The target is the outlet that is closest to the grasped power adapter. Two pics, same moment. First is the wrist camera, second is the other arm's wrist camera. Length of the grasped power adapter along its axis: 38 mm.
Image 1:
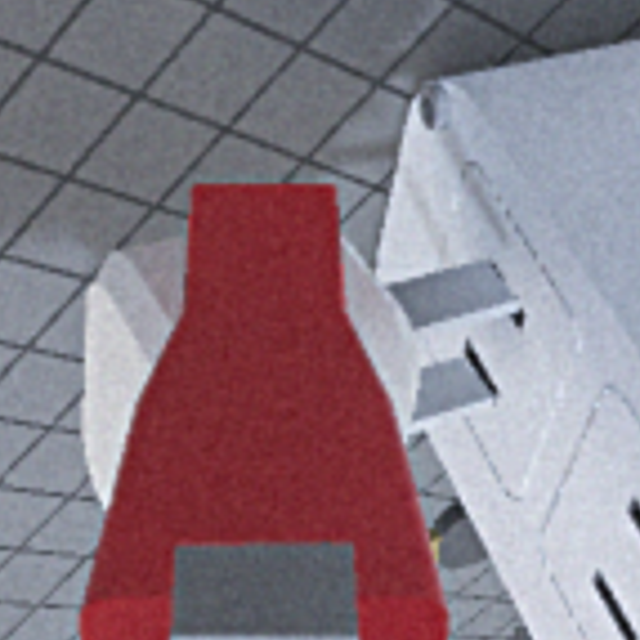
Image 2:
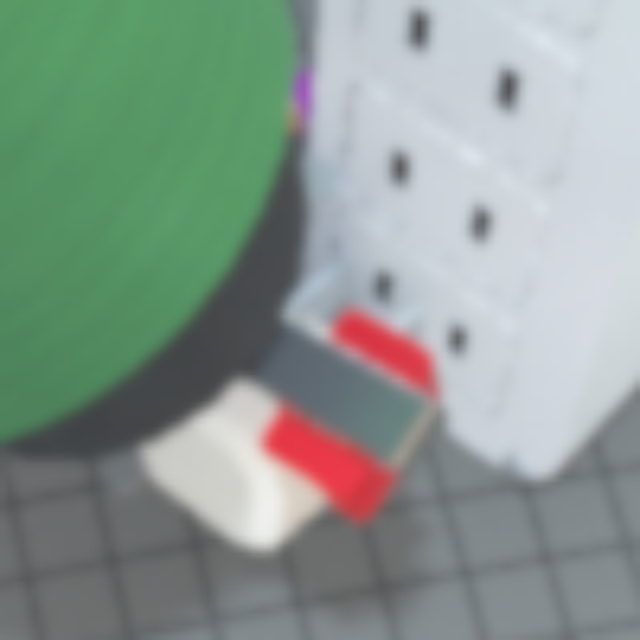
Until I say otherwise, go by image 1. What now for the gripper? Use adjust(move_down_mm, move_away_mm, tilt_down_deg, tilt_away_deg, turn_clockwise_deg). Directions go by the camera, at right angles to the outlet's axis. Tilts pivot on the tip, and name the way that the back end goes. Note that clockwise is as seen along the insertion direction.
adjust(0.1, 4.9, -1, 6, 9)
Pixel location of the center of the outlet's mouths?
(492, 334)
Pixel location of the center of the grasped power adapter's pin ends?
(491, 333)
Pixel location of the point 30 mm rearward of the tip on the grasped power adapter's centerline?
(212, 414)
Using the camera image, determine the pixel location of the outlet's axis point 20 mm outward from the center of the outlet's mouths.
(309, 382)
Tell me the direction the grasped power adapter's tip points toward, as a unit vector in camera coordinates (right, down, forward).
[0.89, -0.19, 0.42]
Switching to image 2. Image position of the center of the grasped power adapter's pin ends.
(386, 296)
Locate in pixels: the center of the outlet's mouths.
(420, 313)
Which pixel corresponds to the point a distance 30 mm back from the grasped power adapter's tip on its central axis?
(227, 421)
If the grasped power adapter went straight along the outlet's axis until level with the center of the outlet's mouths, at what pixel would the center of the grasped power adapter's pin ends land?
(397, 285)
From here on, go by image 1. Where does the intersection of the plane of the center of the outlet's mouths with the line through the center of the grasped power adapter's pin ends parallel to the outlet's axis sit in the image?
(512, 328)
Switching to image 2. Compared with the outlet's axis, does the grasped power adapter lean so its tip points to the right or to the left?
Right
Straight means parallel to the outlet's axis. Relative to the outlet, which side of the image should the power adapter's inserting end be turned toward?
Left
